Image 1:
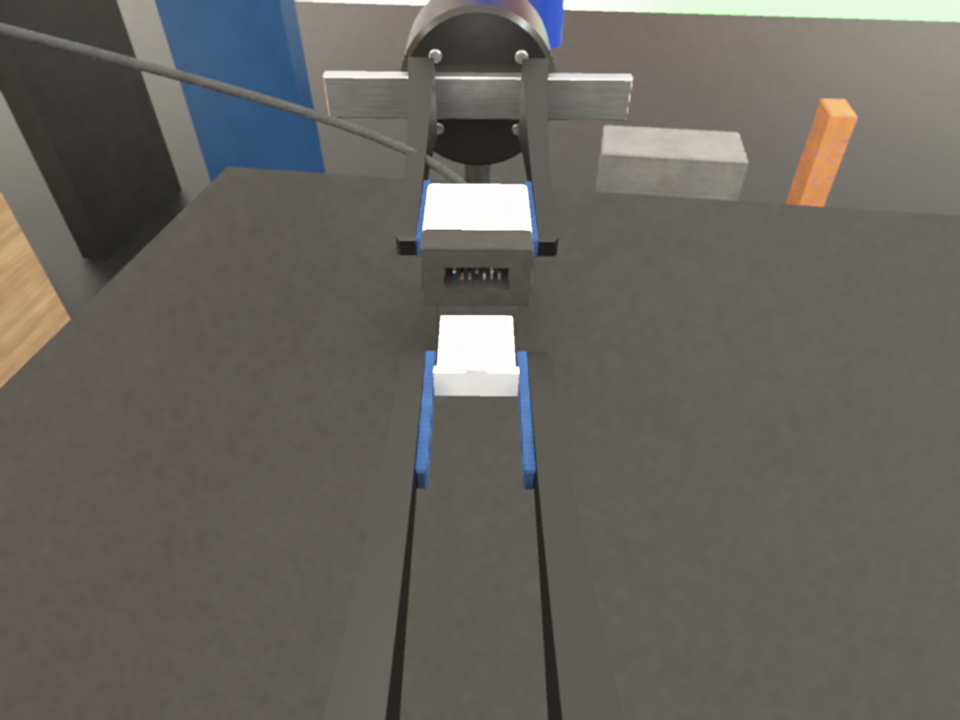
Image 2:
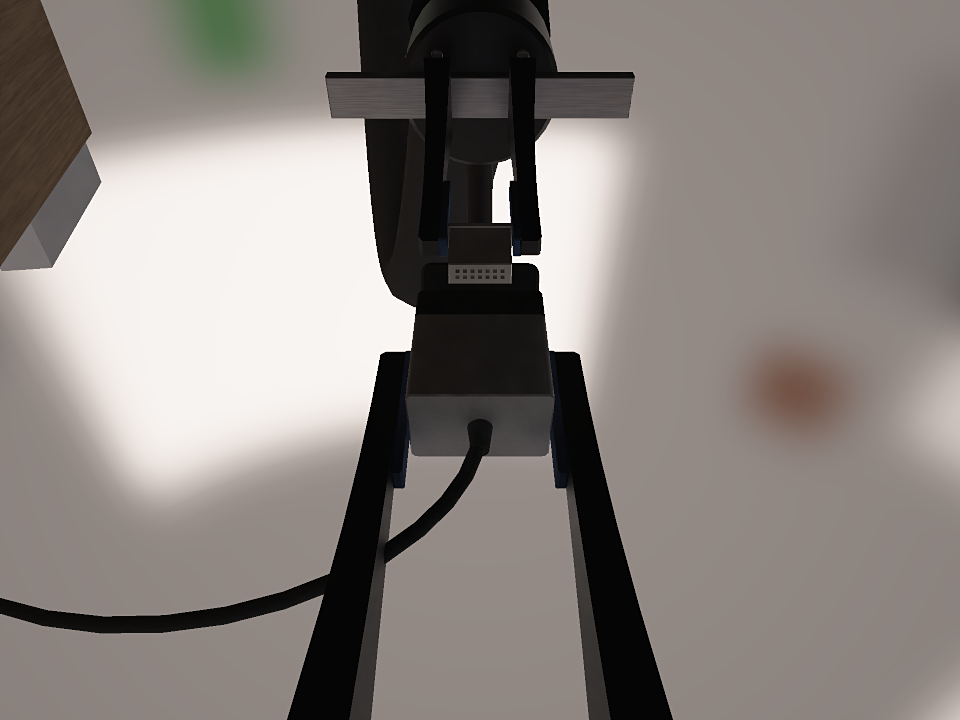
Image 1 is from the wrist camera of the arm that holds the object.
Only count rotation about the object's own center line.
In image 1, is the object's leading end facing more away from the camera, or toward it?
away
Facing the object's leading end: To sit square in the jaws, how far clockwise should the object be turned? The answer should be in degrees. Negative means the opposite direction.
0
